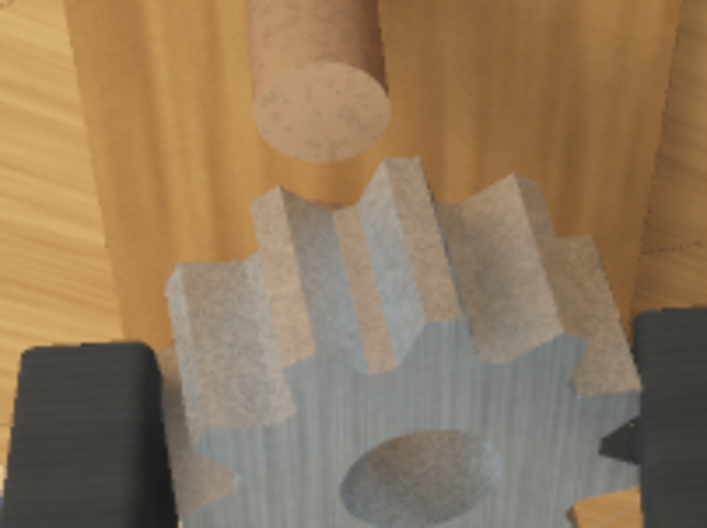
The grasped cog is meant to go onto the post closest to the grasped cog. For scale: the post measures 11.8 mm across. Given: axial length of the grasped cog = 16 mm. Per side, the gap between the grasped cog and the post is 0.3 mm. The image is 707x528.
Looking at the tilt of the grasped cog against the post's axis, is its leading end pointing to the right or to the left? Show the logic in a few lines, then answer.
Leading end at (383, 323)
10 mm back along its center line: (407, 419)
If it were straight, that would be at (394, 422)
The difference has a component of 13.1 px to the right
At about 13.0 px/mm, that's 13.1 / 13.0 = 1.0 mm
Its back end leans asin(1.0 / 10) = 6° that way, so its leading end points to the left
=> left
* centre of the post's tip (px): (322, 113)
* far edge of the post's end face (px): (327, 161)
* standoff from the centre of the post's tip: 24.3 mm
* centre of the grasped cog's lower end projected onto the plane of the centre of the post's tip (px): (360, 110)
